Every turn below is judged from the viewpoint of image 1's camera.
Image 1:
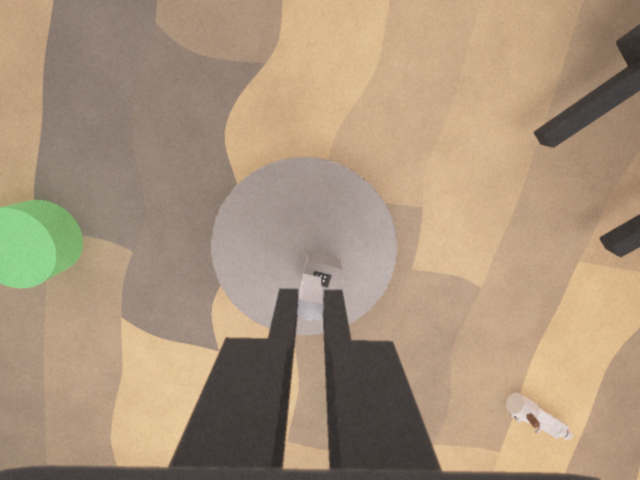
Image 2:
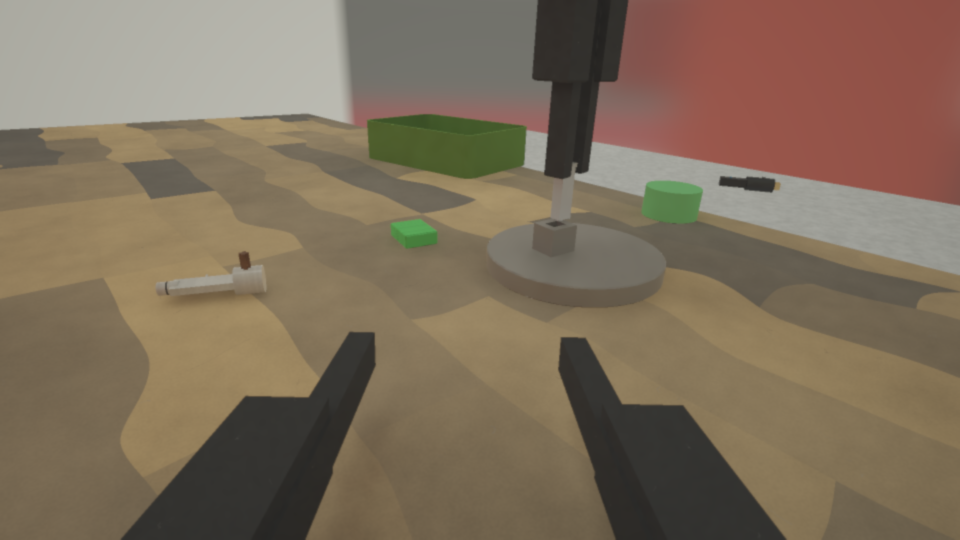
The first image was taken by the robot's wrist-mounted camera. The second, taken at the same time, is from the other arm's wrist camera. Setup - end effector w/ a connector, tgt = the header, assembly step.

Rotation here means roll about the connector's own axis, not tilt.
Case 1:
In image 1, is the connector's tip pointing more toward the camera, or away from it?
away

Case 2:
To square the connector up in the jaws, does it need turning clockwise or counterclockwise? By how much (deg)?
counterclockwise, 12°

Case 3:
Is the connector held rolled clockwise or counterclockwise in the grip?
clockwise
